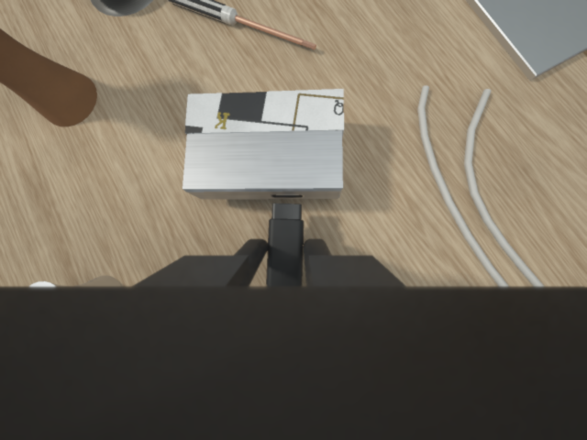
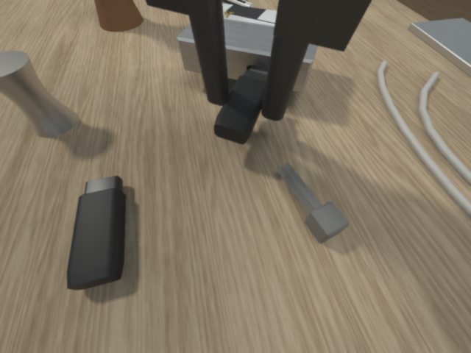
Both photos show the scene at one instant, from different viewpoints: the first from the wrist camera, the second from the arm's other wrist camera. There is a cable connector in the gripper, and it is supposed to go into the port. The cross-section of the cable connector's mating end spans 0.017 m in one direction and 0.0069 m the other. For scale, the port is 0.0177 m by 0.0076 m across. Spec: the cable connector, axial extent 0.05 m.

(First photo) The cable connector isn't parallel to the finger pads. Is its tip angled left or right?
right
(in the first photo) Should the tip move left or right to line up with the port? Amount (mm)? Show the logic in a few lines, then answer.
Tip at (287, 204), port at (287, 196)
Gap along the axis ≈ 4.9 mm
Pushed straight in, it lands at (287, 196)
Its miss has a component of 0.0 px left
Scale that way ≈ 1.72 px/mm
Offset = 0.0 / 1.72 = 0.0 mm
Final answer: 0.0 mm
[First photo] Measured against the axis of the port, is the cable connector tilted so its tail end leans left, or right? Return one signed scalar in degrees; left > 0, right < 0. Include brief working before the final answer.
Tip at (287, 204)
30 mm back along its center line: (285, 256)
If it were straight, that would be at (286, 257)
The difference has a component of 0.9 px left
At about 1.78 px/mm, that's 0.9 / 1.78 = 0.5 mm
Its tail end leans asin(0.5 / 30) = 1° that way, so its tip points right
Final answer: 1
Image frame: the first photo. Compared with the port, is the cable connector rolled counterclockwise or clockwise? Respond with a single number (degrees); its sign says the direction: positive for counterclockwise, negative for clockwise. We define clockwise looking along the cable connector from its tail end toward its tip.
-4
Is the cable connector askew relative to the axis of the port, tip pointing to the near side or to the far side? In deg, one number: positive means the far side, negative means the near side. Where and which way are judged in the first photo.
-2
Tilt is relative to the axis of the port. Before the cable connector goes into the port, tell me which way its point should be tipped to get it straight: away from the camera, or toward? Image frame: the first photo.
Away
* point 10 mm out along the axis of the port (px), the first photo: (287, 213)
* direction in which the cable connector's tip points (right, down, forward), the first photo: [0.03, -0.99, 0.12]
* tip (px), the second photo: (257, 77)
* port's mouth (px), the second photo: (259, 72)
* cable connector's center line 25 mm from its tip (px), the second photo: (245, 102)
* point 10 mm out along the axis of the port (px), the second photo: (255, 81)
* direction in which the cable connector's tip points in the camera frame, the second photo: [0.33, -0.81, 0.49]
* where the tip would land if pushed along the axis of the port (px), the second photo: (259, 72)
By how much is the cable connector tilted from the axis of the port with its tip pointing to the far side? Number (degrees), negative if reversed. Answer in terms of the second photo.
-2
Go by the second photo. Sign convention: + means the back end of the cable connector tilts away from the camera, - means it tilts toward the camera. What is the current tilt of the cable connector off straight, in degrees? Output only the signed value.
+2
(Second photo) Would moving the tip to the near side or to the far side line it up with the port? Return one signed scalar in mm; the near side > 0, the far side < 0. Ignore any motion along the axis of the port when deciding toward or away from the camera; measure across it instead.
0.0
